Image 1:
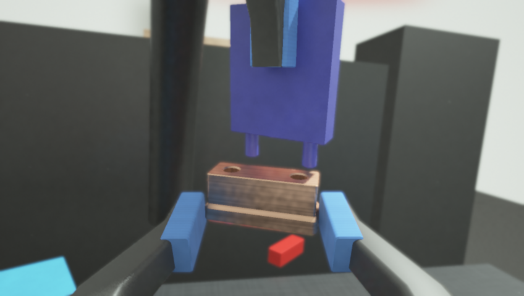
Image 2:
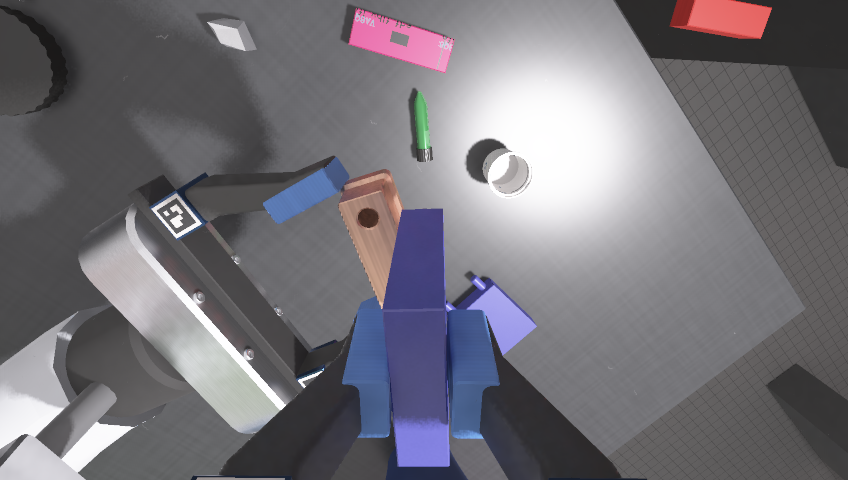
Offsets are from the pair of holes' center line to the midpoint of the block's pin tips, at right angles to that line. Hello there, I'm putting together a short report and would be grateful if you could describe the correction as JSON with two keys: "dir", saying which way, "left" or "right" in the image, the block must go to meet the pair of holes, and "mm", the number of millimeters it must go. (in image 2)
{"dir": "left", "mm": 17}

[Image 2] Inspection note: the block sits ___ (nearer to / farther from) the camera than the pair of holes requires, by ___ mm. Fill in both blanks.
Nearer to, 2 mm

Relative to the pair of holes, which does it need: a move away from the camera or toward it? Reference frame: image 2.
away

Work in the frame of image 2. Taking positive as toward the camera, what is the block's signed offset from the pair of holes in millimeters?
+2 mm

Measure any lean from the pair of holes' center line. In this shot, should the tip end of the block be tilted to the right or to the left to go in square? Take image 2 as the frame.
It should be tilted to the left.

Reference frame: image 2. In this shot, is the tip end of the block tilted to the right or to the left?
It's tilted to the right.

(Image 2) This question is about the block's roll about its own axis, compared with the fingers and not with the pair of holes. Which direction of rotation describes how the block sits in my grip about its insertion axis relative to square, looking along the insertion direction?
Counterclockwise

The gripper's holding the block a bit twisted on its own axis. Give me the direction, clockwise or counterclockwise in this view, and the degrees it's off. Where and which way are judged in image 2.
Counterclockwise, 3°

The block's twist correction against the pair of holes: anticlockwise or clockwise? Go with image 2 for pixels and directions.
The twist correction is anticlockwise.
